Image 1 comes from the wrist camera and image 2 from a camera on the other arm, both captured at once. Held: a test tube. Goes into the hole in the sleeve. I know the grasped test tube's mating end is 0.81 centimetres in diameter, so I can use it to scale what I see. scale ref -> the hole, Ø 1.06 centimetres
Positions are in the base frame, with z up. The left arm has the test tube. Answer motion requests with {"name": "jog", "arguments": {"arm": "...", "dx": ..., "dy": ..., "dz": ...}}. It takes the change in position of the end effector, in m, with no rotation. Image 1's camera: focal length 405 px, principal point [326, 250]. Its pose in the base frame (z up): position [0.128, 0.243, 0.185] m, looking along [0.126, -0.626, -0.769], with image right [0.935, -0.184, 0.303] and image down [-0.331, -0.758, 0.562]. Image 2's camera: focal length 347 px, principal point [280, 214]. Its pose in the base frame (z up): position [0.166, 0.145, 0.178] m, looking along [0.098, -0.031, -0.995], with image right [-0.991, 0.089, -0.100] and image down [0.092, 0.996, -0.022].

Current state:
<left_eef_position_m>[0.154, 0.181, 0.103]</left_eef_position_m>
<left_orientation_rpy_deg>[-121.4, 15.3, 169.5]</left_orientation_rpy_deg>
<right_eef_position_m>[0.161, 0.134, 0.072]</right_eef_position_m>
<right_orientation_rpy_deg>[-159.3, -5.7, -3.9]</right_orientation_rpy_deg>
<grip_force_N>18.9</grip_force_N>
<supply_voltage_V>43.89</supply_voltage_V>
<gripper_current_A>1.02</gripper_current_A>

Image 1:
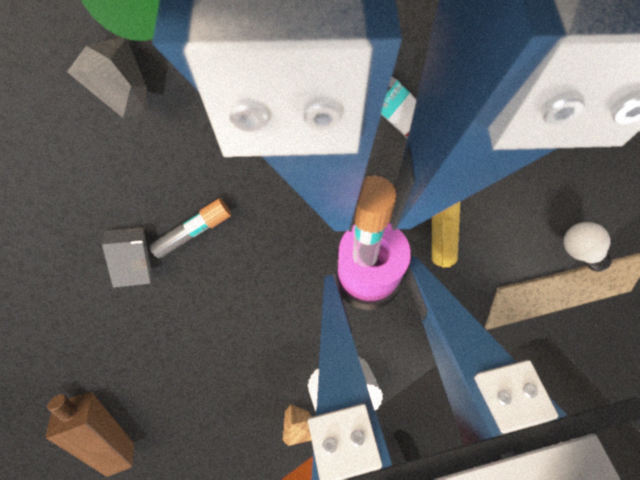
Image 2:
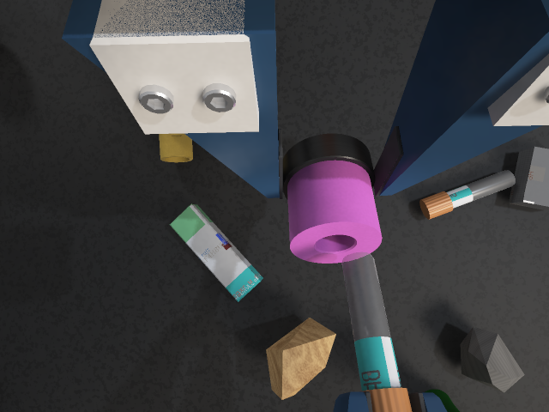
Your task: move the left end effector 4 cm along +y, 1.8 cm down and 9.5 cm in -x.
{"name": "jog", "arguments": {"arm": "left", "dx": -0.095, "dy": 0.040, "dz": -0.018}}
